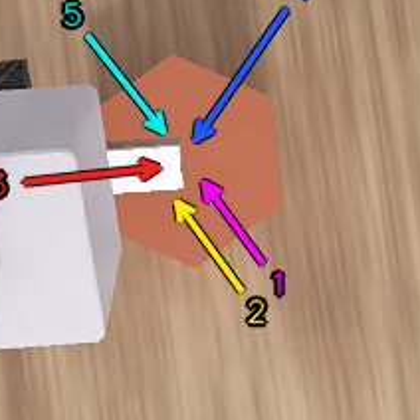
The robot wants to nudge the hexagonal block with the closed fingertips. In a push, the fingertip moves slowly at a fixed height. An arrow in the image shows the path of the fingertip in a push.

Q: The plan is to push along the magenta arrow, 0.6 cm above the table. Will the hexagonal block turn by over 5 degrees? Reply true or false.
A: false
